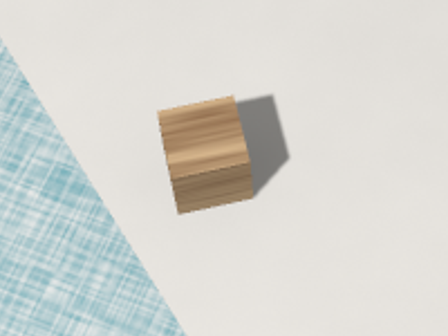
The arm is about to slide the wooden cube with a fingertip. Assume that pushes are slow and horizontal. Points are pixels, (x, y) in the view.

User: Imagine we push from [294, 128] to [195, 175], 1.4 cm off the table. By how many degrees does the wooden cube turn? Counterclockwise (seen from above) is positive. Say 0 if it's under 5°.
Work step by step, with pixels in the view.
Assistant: In the view, it goes mostly left.
The center of mass is at [205, 155].
The push's line passes below the center of mass.
Pushing left, below the center of mass, turns it clockwise.
Answer: -36
